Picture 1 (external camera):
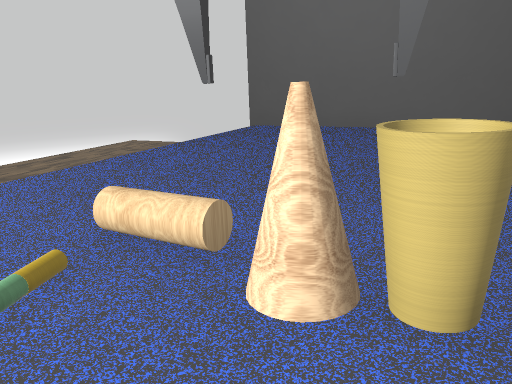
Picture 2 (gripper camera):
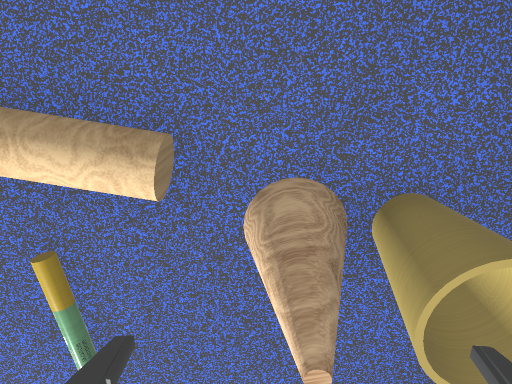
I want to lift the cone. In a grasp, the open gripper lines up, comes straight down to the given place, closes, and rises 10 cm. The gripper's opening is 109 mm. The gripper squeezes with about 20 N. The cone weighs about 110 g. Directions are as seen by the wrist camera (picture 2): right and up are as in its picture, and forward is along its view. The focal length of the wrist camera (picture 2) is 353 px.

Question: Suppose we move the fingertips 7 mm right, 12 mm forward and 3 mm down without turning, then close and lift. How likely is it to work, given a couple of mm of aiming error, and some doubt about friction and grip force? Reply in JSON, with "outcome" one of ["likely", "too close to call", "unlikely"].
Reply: {"outcome": "unlikely"}

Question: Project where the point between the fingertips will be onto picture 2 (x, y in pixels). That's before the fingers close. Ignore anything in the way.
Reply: [314, 338]

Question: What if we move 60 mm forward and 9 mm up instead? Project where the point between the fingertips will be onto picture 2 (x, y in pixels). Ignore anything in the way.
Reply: [284, 274]

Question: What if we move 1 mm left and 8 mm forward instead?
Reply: [293, 335]
